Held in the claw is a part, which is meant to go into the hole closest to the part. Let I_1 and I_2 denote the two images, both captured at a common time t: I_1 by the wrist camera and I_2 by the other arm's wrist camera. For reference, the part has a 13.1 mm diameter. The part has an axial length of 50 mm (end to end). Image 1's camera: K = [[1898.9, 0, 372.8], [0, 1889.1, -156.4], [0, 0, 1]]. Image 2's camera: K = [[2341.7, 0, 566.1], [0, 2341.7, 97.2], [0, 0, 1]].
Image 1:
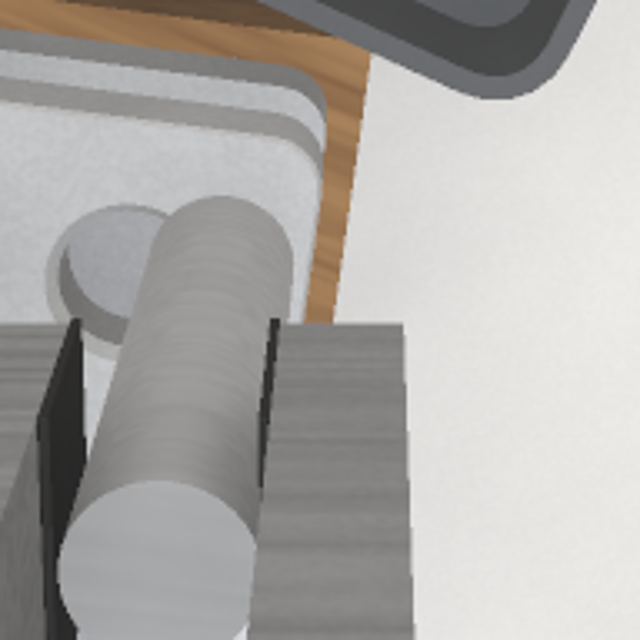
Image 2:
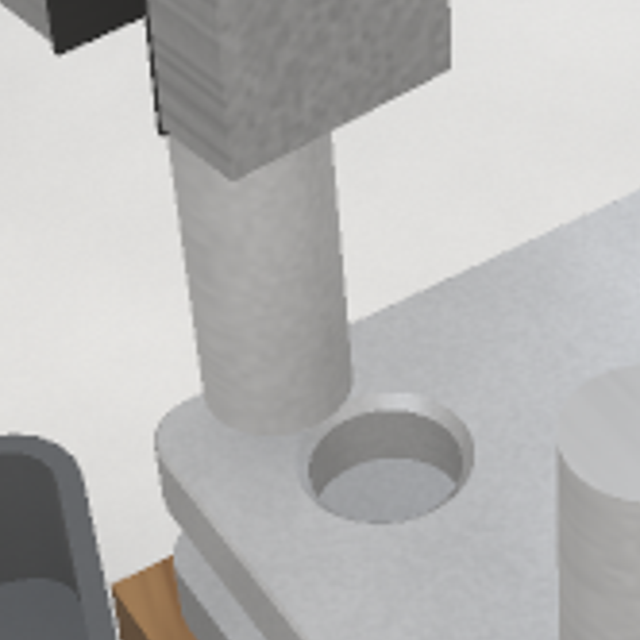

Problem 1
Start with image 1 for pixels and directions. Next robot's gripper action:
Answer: Move the part 7.8 mm left and 6.4 mm to the far side. Then guide it straight in.
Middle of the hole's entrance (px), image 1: (128, 284)
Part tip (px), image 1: (221, 264)
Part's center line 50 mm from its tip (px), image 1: (160, 571)
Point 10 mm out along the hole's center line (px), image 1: (114, 329)
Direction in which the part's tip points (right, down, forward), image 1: [0.00, -0.18, 0.98]
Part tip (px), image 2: (278, 382)
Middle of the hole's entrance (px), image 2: (385, 456)
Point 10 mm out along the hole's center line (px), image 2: (378, 374)
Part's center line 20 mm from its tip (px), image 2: (258, 207)
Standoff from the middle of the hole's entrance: 5.4 mm
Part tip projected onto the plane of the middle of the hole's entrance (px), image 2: (283, 425)
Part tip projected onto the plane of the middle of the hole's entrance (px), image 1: (226, 241)
